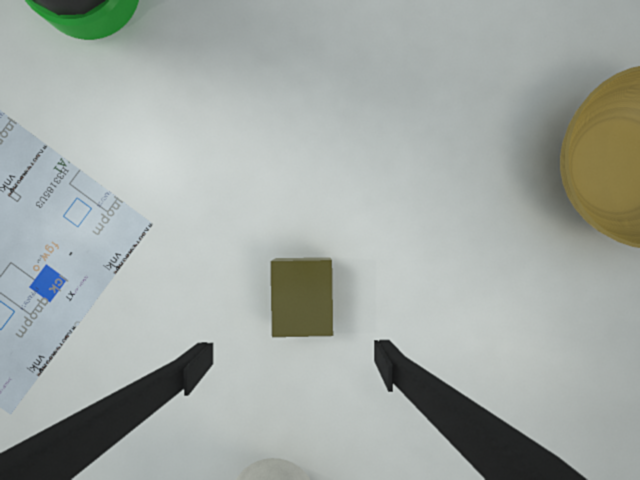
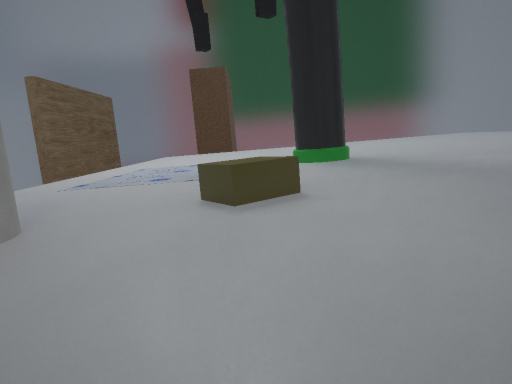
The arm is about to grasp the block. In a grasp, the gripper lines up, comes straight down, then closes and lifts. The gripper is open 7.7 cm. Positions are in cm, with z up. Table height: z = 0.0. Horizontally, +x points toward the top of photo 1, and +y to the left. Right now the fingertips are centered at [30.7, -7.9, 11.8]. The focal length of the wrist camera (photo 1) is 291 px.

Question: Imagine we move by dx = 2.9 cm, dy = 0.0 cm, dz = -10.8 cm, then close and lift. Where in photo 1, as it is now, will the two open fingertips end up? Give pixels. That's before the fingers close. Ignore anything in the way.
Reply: [258, 267] and [348, 266]

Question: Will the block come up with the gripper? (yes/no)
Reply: yes

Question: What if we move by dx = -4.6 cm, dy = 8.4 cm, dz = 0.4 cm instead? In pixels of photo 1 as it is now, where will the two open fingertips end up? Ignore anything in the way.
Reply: [29, 456] and [196, 452]

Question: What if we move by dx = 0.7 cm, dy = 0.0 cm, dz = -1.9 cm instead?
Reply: [225, 326] and [366, 324]

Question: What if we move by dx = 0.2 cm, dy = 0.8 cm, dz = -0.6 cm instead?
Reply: [201, 344] and [355, 342]

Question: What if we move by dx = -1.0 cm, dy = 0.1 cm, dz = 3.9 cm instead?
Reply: [172, 426] and [393, 421]
